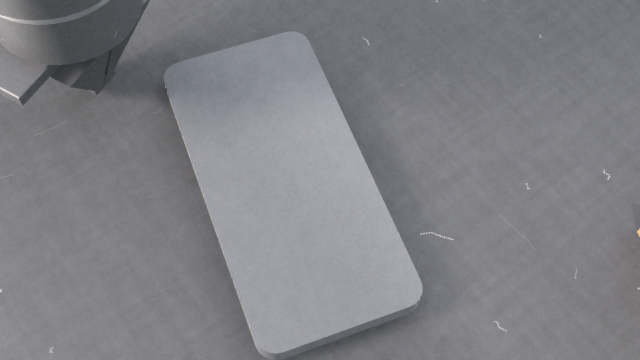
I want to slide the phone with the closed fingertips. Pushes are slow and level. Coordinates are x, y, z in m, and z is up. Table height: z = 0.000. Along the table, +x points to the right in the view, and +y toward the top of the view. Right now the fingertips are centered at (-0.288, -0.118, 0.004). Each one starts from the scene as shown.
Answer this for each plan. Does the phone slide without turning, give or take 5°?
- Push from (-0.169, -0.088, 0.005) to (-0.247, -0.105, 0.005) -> No.
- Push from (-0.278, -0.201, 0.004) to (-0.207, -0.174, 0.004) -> Yes.
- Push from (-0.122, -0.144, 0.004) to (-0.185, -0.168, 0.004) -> Yes.
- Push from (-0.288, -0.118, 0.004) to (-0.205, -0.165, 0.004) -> No.
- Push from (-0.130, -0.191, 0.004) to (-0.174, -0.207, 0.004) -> No.
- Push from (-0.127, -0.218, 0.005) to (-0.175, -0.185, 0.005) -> No.
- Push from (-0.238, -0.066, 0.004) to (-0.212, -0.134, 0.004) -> Yes.
